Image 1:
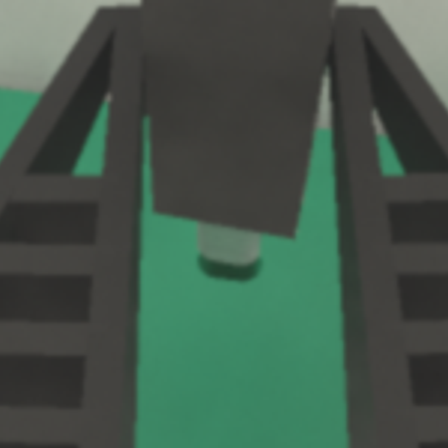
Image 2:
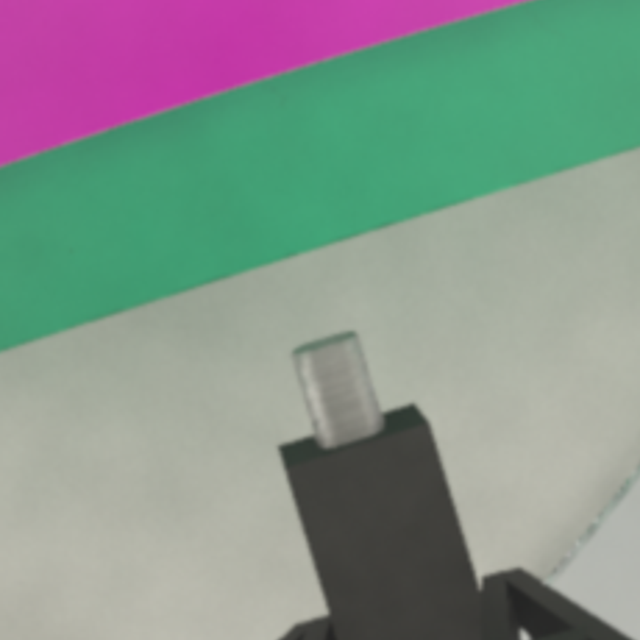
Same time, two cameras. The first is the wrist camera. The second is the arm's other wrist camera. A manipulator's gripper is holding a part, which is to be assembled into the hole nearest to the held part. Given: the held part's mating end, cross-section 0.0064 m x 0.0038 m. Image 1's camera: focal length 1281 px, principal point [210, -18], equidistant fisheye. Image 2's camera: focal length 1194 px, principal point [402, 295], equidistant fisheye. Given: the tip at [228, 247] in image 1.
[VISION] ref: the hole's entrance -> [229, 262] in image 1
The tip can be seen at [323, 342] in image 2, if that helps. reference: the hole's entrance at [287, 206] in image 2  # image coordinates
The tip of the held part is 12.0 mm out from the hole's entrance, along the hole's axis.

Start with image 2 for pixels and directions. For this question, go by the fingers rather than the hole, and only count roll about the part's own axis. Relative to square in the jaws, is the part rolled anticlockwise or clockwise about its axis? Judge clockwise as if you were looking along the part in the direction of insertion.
clockwise
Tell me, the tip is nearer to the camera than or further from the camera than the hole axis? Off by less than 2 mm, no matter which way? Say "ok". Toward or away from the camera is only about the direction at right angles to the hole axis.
nearer
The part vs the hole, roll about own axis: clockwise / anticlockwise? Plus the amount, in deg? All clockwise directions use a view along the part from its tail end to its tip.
clockwise, 3 deg
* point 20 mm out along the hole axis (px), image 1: [232, 151]
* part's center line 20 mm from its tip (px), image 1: [235, 123]
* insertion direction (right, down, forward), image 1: [0.00, 0.71, 0.70]
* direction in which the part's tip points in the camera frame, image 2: [-0.26, -0.94, -0.20]
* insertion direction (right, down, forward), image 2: [-0.29, -0.94, -0.21]
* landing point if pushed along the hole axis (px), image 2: [283, 215]
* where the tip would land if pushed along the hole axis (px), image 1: [227, 308]
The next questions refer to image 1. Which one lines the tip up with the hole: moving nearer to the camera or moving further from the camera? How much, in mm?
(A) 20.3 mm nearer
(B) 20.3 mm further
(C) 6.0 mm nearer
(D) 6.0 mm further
D
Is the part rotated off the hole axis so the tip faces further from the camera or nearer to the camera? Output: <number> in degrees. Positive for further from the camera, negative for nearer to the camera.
1
